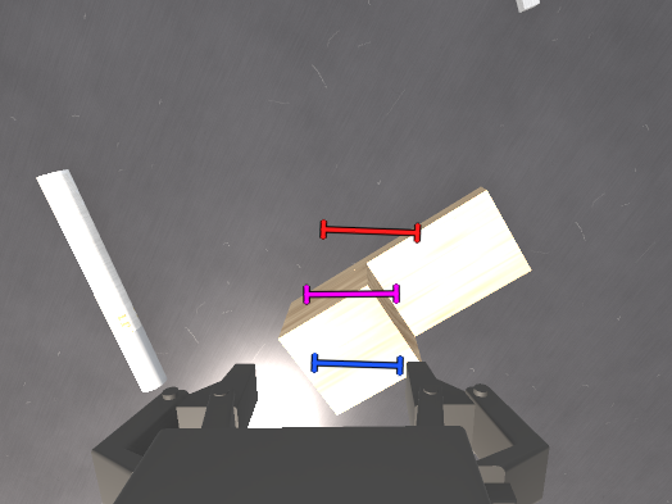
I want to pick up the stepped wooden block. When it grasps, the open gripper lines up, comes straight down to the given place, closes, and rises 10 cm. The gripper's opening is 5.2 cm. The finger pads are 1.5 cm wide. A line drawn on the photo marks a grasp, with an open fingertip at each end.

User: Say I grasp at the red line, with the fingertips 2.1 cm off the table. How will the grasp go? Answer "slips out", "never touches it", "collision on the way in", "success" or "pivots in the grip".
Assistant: never touches it
